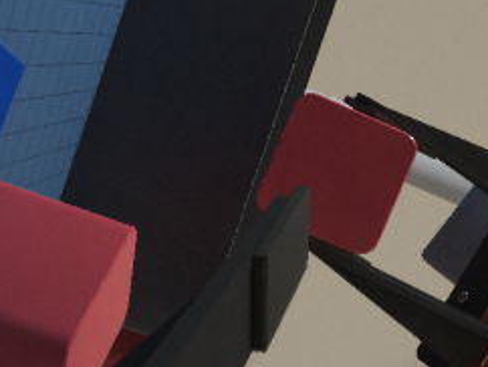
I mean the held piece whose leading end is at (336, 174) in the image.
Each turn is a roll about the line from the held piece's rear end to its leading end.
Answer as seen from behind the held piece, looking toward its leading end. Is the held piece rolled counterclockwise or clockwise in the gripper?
clockwise
